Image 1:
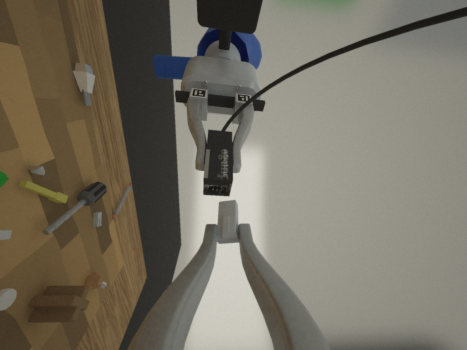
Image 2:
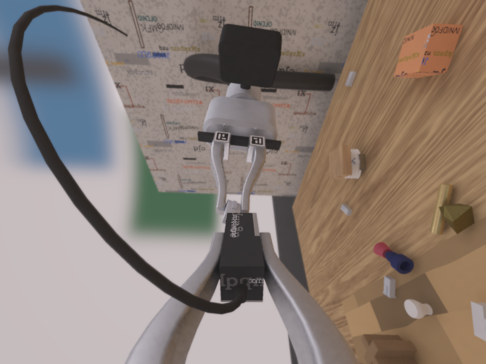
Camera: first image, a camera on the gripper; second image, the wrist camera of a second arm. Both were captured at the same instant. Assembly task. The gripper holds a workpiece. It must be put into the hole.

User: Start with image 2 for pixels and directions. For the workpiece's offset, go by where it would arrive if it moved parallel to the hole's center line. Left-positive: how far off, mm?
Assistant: 8.2 mm
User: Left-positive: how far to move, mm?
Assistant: -8.2 mm
